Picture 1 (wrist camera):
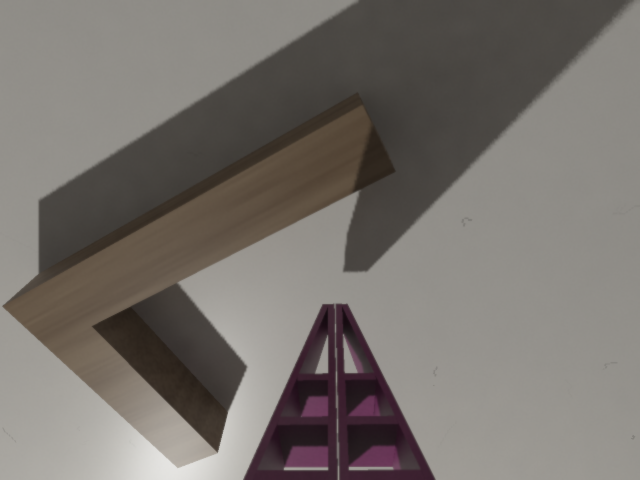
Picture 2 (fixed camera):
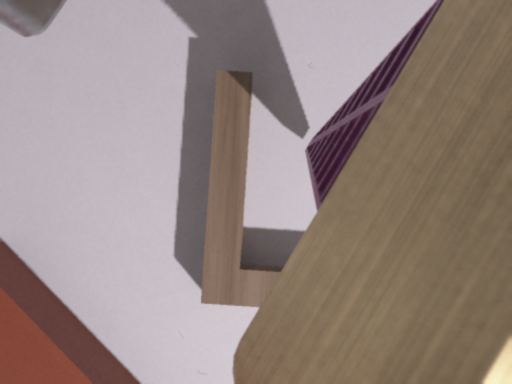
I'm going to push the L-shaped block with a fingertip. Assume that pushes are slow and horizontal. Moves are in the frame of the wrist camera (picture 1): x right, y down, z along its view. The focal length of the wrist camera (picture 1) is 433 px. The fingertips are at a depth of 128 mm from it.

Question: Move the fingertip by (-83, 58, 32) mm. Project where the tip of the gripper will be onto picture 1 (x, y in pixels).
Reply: (106, 458)

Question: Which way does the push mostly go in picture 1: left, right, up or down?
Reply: left

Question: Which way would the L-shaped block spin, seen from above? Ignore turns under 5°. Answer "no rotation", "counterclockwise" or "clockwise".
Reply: clockwise

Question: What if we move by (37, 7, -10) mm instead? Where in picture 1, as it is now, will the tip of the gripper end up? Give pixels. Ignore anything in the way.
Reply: (471, 347)

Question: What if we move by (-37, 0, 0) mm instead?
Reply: (209, 316)
